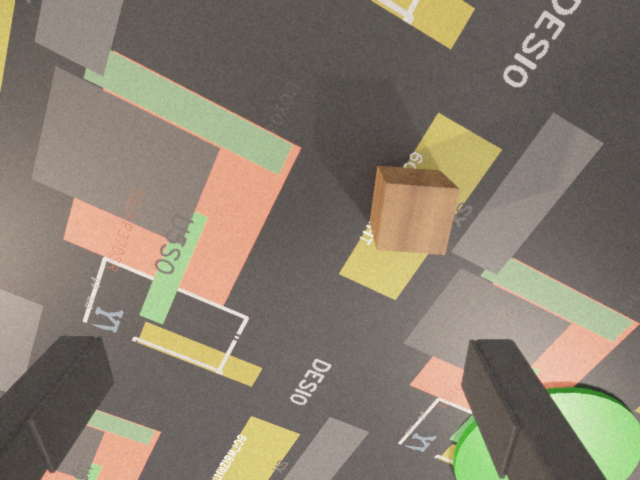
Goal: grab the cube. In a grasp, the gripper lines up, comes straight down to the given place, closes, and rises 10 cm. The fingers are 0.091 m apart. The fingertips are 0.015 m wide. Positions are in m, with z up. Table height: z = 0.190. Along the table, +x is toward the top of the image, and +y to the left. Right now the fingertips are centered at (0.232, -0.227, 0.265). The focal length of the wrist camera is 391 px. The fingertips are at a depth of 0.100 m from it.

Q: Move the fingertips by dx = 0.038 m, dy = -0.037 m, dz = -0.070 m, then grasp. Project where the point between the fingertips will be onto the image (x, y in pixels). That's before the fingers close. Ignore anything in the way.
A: (397, 154)

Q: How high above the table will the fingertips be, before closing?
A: 0.005 m

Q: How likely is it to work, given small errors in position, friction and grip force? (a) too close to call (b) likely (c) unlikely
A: a
